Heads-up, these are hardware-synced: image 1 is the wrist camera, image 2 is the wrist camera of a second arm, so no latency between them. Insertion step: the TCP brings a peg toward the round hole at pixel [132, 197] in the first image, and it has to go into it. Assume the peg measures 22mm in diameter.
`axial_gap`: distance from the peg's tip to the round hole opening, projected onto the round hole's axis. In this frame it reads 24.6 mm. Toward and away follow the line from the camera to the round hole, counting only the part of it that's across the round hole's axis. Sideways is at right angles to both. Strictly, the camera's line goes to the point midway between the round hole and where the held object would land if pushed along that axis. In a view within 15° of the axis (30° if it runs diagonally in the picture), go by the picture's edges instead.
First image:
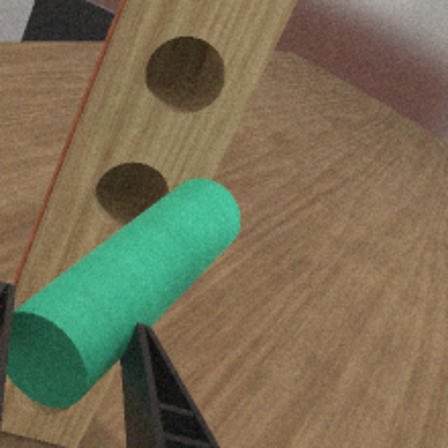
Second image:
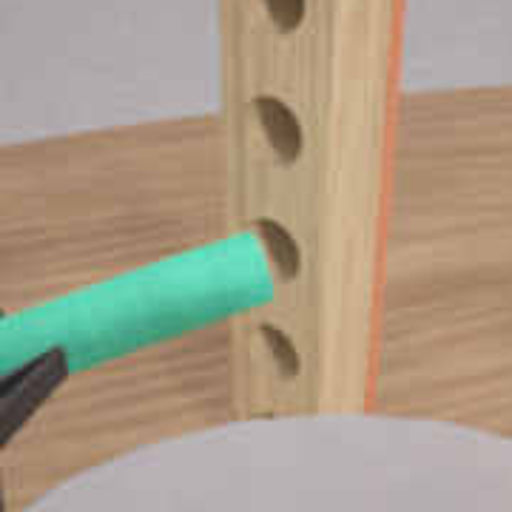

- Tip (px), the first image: (204, 215)
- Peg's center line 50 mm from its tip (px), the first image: (117, 292)
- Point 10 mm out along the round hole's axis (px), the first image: (134, 211)
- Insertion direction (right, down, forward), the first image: [-0.01, -0.59, 0.81]
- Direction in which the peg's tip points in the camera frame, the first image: [0.54, -0.47, 0.70]
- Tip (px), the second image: (259, 266)
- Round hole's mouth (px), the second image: (271, 250)
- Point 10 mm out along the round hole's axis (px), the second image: (252, 263)
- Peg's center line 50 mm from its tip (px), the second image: (98, 324)
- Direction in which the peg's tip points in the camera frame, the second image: [0.91, -0.34, 0.24]
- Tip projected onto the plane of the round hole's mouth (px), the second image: (308, 232)
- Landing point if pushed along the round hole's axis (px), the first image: (190, 179)

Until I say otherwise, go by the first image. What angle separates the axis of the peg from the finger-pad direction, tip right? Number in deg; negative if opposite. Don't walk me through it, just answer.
31

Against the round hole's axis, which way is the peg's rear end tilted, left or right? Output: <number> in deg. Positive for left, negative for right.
31

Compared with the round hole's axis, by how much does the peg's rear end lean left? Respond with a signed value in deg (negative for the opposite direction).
31

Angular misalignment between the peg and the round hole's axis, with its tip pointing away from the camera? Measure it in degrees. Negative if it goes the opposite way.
13

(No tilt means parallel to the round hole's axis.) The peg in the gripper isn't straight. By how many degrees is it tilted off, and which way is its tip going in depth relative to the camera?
13°, tip away from the camera
